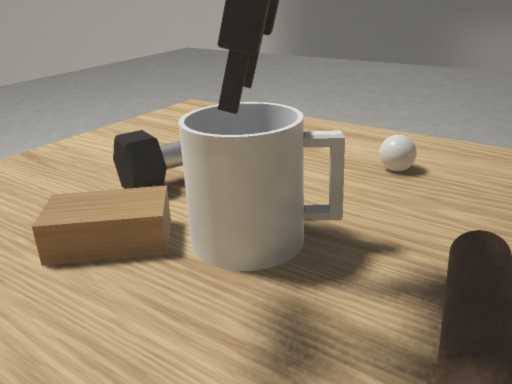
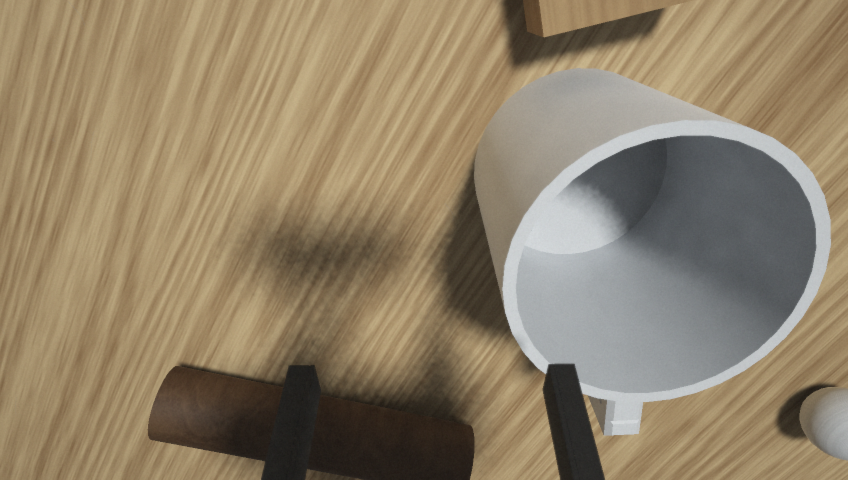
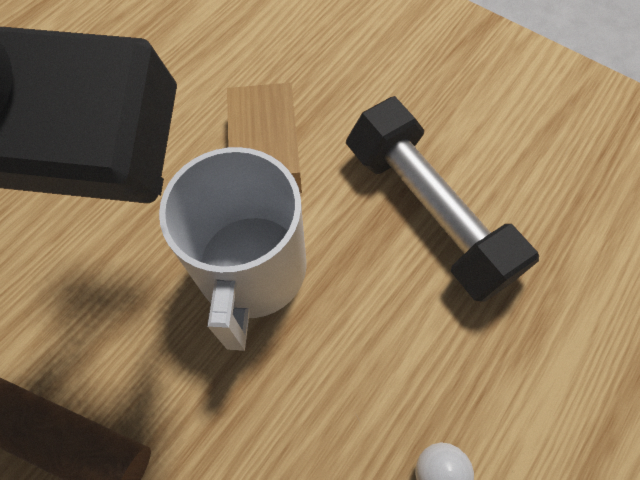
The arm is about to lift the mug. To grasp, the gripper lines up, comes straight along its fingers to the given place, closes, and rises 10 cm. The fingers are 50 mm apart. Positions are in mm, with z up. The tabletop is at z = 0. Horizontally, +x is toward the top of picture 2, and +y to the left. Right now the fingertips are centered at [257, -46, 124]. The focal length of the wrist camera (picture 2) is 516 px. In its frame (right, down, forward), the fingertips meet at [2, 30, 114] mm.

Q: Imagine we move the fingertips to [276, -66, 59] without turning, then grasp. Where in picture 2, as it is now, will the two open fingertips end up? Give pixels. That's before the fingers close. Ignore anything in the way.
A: [414, 195] and [572, 193]

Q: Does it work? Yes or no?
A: Yes

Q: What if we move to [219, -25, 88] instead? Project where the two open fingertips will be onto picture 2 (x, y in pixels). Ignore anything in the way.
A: [282, 398] and [441, 397]

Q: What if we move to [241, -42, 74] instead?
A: [340, 311] and [495, 310]

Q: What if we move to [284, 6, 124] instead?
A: [45, 268] and [295, 266]

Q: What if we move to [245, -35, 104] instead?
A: [293, 364] and [481, 363]

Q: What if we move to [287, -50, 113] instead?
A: [331, 232] and [565, 230]
